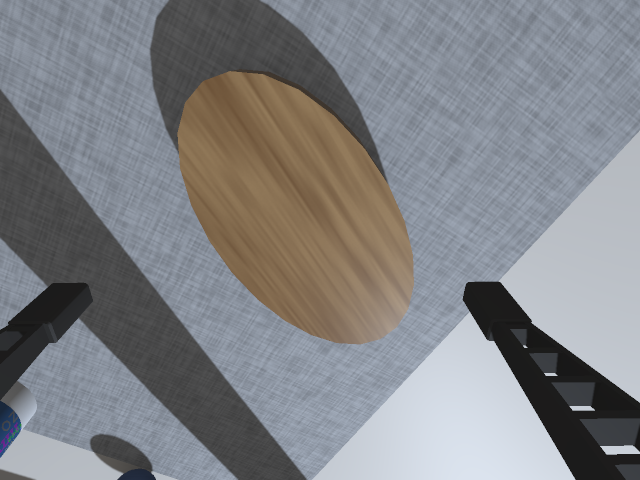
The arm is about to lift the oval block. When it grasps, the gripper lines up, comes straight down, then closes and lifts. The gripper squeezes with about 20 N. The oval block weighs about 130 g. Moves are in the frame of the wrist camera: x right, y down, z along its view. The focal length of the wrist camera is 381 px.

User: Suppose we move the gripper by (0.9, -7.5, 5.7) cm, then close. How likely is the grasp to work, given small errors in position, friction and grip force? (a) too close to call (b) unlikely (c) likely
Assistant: b
